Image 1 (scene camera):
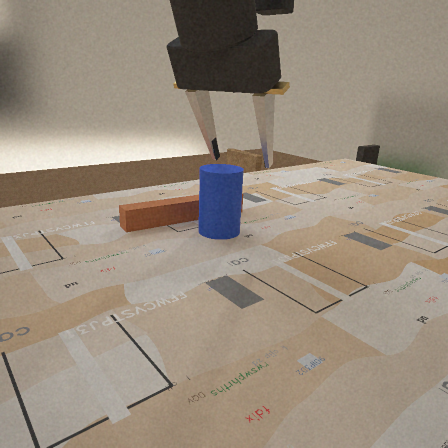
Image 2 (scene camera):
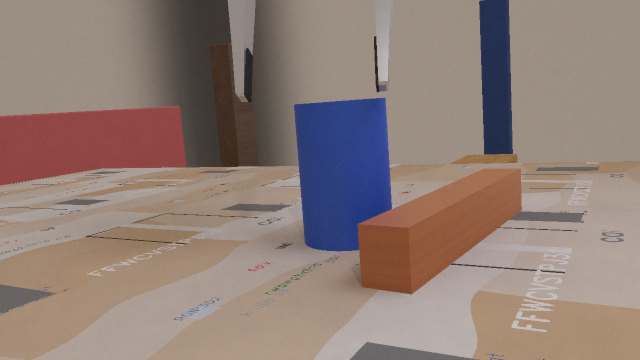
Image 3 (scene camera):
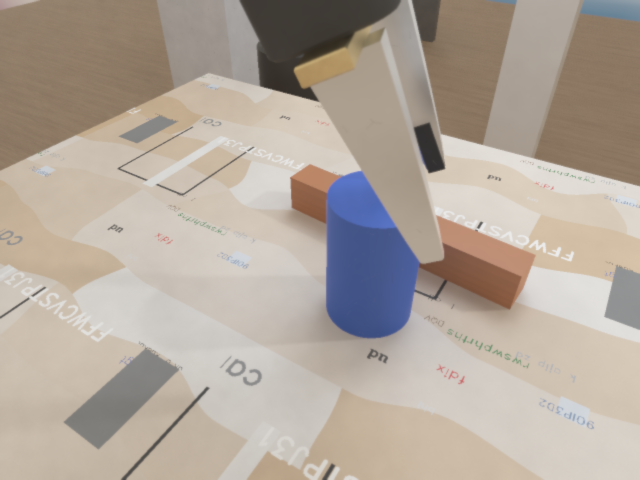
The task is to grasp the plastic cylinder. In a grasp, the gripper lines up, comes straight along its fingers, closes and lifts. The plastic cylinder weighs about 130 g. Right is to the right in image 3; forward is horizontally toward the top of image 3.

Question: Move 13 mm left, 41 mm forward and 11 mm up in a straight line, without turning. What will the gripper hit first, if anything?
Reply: Nothing
